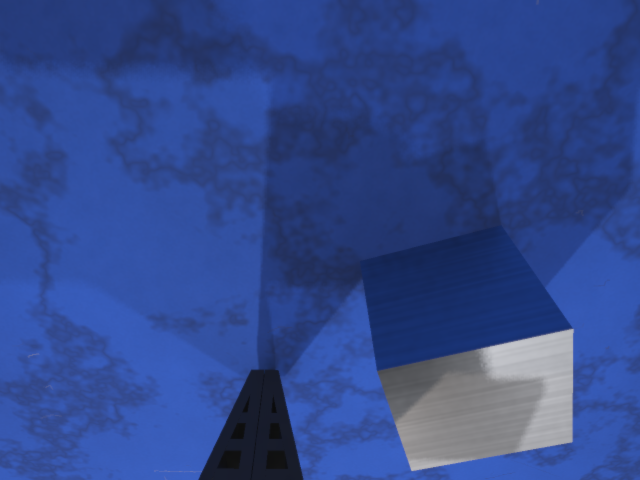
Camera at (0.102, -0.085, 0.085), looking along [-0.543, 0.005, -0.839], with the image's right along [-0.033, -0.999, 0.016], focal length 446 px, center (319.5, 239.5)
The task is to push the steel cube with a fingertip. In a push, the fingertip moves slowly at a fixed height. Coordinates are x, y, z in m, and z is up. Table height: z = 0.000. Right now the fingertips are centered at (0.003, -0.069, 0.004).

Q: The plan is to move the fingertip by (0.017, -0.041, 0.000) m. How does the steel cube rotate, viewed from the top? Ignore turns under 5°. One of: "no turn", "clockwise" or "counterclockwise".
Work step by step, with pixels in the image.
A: The push goes from (265, 384) to (423, 333).
In the image, it goes mostly right.
The center of mass is at (457, 344). Projected to the push's height, it's at (443, 306).
The push's line passes below the center of mass.
Pushing right, below the center of mass, turns it counterclockwise.
Answer: counterclockwise
